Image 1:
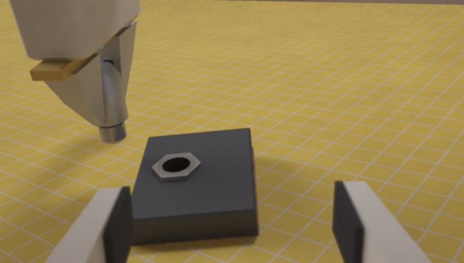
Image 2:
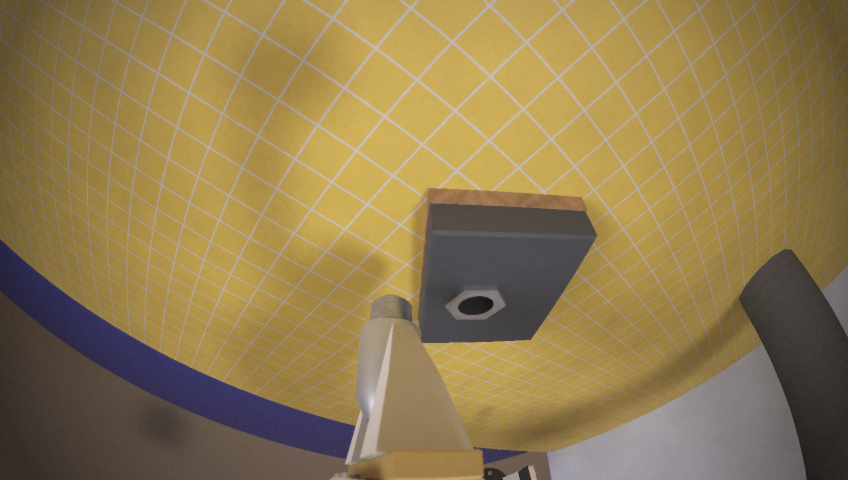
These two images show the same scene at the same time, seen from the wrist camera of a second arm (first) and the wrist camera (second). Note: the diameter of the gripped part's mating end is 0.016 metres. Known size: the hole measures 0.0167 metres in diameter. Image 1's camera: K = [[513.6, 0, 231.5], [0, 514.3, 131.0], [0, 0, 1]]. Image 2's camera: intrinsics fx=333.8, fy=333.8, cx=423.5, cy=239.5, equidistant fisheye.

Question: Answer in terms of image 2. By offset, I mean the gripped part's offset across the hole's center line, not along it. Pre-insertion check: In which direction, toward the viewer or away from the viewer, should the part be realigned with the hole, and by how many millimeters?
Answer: Away from the viewer, 22.6 mm
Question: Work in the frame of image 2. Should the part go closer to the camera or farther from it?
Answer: Farther
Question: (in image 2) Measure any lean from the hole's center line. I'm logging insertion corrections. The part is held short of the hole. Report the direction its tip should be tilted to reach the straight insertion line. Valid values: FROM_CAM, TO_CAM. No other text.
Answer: TO_CAM
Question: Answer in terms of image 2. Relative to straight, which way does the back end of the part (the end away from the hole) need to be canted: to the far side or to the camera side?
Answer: Far side
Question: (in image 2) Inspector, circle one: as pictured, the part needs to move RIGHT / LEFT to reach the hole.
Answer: Right
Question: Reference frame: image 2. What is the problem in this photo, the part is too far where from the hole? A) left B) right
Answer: A
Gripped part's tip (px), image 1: (114, 140)
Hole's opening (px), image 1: (176, 164)
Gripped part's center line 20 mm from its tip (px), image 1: (108, 109)
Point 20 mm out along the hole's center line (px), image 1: (170, 134)
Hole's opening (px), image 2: (475, 306)
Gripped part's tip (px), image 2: (391, 303)
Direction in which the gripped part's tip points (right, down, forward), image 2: [-0.04, -0.68, 0.73]
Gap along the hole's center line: 10.2 mm
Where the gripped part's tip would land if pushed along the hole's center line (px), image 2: (392, 282)
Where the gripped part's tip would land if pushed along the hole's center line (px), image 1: (118, 154)
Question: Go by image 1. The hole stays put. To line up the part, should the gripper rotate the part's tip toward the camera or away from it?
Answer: Rotate the tip 3° away from the camera.
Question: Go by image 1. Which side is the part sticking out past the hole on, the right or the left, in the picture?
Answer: left
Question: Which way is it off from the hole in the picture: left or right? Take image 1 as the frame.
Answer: Left
